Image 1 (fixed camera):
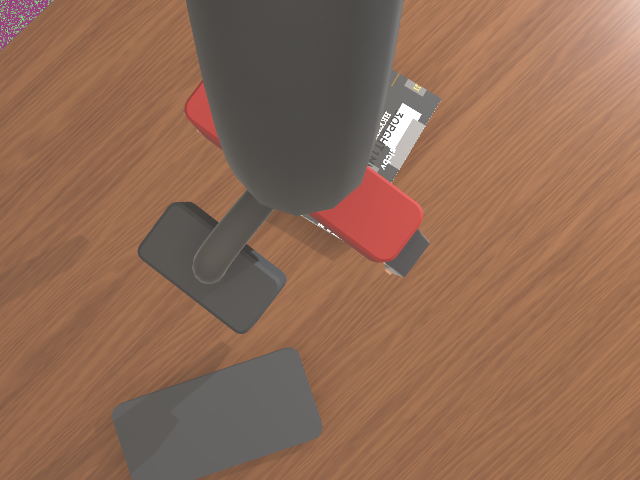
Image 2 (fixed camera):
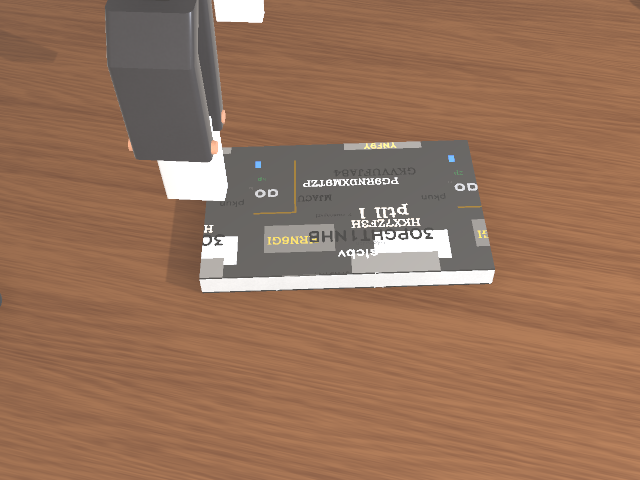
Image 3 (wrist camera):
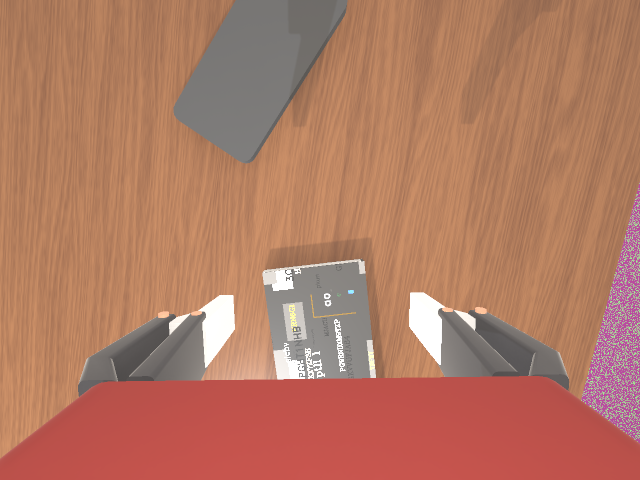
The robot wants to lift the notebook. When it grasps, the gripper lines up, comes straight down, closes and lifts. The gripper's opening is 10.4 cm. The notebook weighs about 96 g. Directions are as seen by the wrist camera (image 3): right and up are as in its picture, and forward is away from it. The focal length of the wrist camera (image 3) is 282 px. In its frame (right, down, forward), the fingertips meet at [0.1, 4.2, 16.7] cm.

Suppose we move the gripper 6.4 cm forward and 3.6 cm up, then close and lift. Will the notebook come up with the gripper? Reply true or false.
false

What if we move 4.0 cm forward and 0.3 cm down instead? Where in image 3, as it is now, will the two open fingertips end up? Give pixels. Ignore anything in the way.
[250, 302] and [391, 300]

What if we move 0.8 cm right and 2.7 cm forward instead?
[258, 302] and [409, 300]

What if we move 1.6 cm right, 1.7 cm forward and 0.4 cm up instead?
[265, 300] and [425, 298]

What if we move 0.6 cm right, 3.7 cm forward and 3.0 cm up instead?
[257, 258] and [401, 256]
